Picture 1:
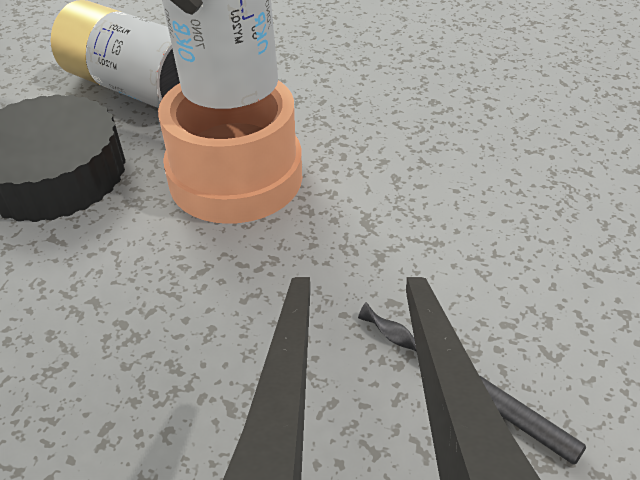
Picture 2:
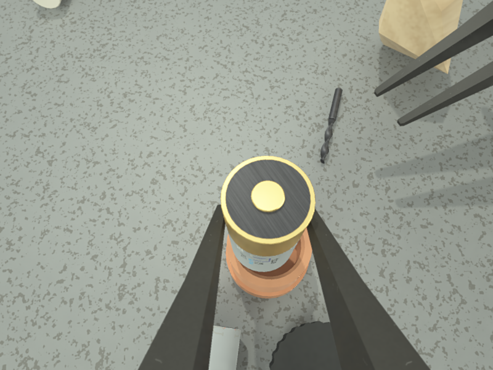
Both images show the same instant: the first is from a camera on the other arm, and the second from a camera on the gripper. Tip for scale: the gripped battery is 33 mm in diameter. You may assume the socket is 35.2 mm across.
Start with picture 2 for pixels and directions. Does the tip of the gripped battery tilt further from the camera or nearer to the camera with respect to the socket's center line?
Further
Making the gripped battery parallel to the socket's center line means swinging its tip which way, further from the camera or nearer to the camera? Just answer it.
Nearer
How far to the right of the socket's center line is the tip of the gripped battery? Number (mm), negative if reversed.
-4
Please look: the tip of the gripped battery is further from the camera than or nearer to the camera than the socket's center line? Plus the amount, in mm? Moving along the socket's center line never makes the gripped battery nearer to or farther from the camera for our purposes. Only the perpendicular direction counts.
Nearer, 1 mm
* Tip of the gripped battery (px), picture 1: [230, 82]
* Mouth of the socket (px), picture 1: [226, 105]
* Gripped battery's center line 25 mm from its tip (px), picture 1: [219, 11]
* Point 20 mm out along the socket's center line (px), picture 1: [219, 52]
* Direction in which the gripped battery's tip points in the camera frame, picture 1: [0.04, 0.71, 0.70]
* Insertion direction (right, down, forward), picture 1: [0.00, 0.70, 0.72]
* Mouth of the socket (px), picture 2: [269, 242]
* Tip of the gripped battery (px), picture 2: [262, 239]
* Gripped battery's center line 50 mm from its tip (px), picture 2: [266, 207]
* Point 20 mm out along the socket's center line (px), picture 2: [271, 231]
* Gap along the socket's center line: 7 mm
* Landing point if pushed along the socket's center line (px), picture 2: [262, 243]
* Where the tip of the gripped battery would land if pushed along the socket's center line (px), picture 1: [232, 99]
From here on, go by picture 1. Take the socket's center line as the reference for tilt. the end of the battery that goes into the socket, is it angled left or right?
right
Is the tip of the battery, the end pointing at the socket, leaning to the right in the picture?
Yes
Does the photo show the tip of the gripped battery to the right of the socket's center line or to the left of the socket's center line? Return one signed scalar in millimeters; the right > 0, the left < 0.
2
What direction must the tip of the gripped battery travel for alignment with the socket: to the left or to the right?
Left
